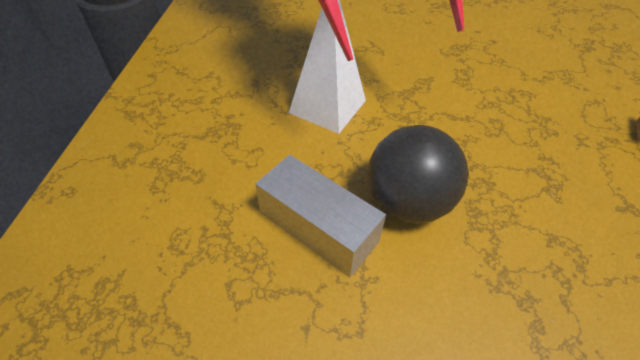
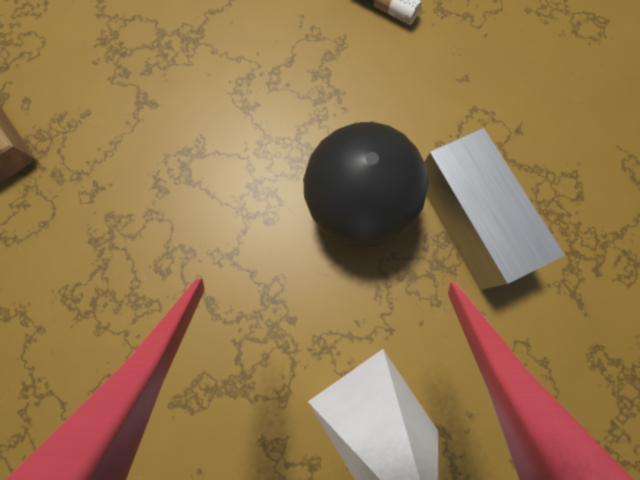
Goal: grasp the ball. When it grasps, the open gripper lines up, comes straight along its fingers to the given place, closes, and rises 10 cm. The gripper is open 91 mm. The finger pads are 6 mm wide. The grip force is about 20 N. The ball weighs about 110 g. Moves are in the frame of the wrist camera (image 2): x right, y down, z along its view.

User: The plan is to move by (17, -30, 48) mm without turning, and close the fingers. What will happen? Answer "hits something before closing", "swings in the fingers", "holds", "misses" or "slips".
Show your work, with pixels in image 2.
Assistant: Open fingertips: (268, 212) and (449, 215)
Their height above the table: 57 mm
Way in: clear.
The fingers overlap it by 3 mm from their tips.
They meet a corner or a slope.
That's too steep for friction to hold.
Answer: slips

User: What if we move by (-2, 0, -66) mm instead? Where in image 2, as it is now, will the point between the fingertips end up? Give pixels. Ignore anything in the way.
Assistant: (318, 330)

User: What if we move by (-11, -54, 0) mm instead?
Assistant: (295, 139)
